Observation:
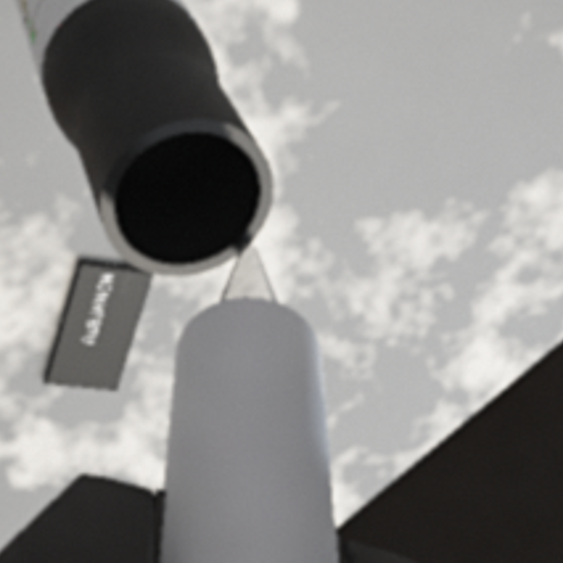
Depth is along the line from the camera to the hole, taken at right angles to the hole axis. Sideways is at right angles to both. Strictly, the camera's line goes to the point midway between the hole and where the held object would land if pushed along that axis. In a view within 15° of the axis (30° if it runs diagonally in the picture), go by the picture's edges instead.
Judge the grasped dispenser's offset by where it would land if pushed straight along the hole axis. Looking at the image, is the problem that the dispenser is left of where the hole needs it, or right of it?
It's right of it.
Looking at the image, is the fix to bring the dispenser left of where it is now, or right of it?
The fix is to bring it left.
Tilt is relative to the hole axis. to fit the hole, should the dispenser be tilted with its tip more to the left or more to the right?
left
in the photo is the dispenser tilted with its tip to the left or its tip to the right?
right
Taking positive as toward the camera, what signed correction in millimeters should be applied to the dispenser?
+10.0 mm
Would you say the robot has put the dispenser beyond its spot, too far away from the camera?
Yes
